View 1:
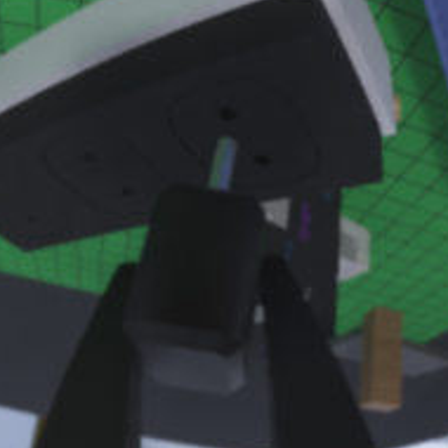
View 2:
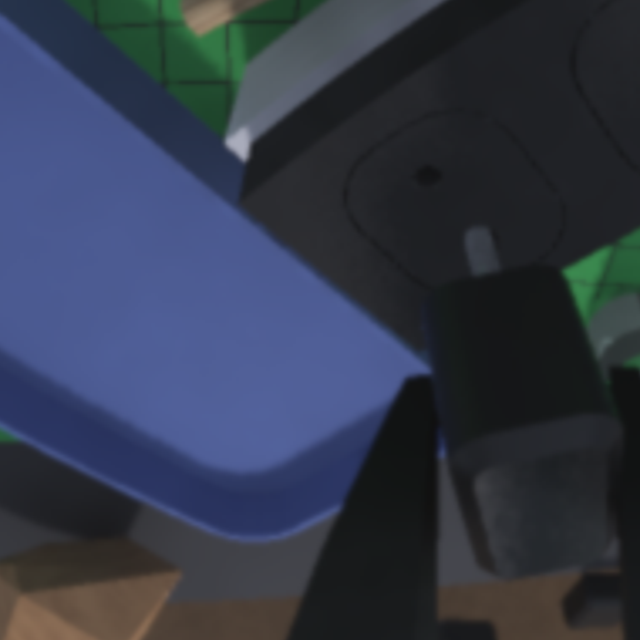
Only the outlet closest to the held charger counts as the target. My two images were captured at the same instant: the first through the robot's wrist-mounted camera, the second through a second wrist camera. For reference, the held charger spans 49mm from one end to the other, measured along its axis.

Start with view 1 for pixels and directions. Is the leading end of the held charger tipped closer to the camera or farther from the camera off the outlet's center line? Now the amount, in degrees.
1° closer
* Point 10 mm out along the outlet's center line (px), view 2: (464, 246)
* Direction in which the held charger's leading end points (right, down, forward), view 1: [0.17, -0.91, 0.38]
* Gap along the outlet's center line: 13.4 mm
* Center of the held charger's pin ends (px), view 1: (229, 168)
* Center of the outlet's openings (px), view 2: (458, 210)
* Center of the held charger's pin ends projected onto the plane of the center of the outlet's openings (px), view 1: (236, 126)
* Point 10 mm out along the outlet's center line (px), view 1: (241, 170)

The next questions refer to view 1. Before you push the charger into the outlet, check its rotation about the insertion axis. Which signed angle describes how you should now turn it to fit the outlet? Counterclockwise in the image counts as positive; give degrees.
+27°
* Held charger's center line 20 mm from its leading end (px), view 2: (505, 362)
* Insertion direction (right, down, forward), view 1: [0.14, -0.91, 0.40]
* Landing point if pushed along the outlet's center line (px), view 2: (474, 229)
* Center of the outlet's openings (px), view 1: (245, 139)

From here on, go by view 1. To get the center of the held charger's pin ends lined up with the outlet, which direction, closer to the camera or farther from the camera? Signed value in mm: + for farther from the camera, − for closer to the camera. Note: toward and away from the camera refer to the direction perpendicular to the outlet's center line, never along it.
+4.6

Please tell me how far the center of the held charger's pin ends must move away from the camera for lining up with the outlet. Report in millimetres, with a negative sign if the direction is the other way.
+4.6
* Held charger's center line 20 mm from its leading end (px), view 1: (213, 242)
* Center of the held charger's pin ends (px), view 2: (483, 277)
